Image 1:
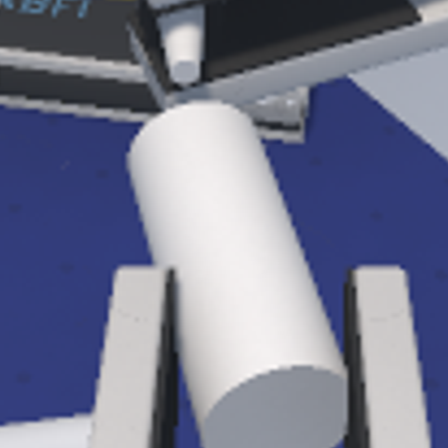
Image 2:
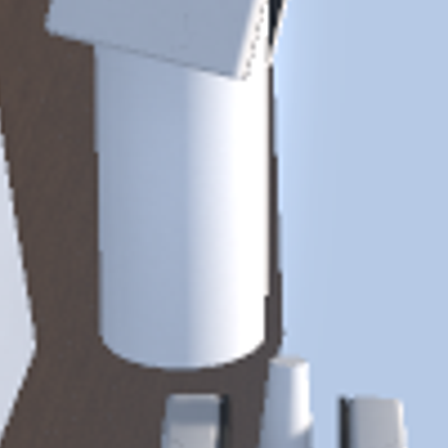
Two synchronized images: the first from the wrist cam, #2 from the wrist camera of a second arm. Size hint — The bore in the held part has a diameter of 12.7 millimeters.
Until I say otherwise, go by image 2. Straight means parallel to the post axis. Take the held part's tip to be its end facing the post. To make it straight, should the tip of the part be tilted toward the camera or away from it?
The tip should be tilted 9.2° toward the camera.

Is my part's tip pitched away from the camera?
Yes.

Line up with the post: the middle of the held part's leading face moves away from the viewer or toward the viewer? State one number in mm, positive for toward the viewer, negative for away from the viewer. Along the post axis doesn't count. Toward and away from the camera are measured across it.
0

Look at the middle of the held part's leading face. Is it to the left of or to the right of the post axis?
Left

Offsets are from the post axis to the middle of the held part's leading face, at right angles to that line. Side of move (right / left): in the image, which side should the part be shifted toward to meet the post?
Right

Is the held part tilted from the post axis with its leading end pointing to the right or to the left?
Right
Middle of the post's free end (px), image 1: x=185, y=72
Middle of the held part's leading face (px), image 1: x=193, y=152
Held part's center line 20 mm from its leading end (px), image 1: x=233, y=276
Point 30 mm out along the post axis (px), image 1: x=197, y=263
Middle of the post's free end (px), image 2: x=288, y=360
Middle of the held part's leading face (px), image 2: x=183, y=333
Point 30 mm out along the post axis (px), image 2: x=300, y=39
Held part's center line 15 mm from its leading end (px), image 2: x=182, y=181
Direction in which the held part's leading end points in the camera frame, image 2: [-0.01, 0.96, 0.29]
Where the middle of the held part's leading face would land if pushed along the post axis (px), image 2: x=183, y=356
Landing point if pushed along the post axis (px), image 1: x=192, y=140

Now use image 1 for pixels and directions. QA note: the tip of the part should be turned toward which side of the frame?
Right

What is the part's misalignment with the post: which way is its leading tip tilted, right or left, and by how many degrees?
Left, 9.2 degrees
